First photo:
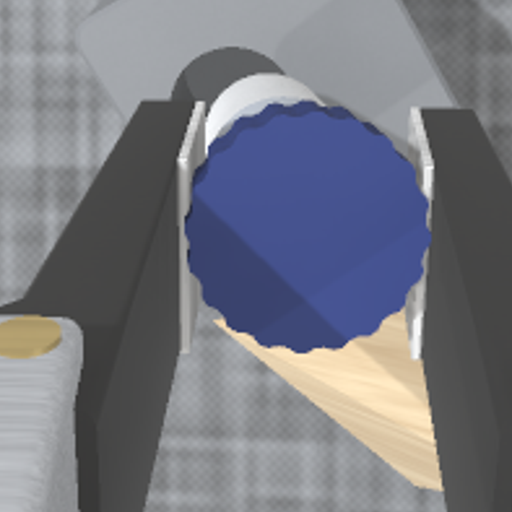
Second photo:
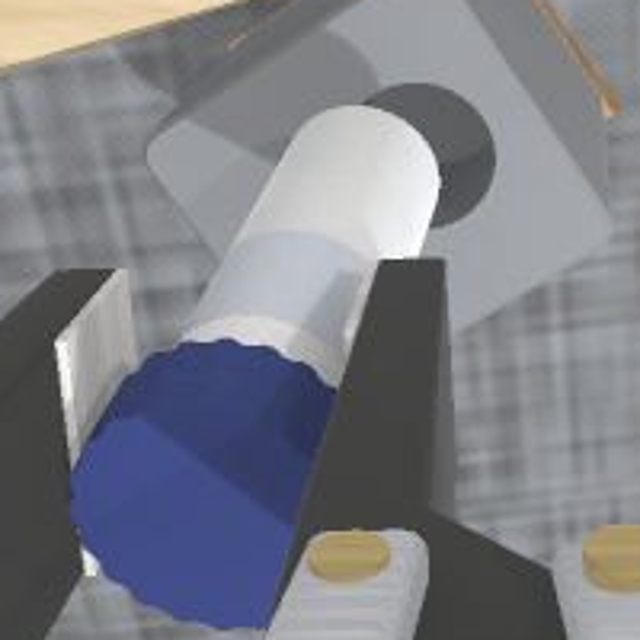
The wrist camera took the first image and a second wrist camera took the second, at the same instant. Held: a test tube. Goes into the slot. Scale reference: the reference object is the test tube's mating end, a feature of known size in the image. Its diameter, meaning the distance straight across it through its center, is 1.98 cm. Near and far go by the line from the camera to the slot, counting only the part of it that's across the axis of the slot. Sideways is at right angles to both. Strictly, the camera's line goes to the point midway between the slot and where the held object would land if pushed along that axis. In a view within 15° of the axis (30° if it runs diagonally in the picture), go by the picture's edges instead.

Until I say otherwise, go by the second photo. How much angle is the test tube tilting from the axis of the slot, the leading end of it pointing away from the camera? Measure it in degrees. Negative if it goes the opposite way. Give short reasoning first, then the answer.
If it were straight, the test tube would be seen about 21° from end-on
It's seen about 31° from end-on
Its rear end leans 31 - 21 = 10° away from the camera, so its leading end points towards the camera
Final answer: -10
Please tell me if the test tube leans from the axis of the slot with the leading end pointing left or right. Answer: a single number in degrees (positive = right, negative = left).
1
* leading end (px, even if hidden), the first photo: (267, 135)
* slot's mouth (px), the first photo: (233, 108)
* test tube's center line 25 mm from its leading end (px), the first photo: (279, 164)
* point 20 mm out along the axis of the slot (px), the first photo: (227, 145)
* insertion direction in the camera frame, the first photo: [-0.02, -0.28, 0.96]
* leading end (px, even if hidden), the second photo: (363, 172)
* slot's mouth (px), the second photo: (418, 157)
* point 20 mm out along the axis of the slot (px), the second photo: (400, 210)
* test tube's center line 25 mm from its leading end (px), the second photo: (316, 278)
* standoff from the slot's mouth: 9.9 mm
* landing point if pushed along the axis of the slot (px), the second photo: (374, 148)
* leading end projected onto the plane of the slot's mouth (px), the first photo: (268, 118)
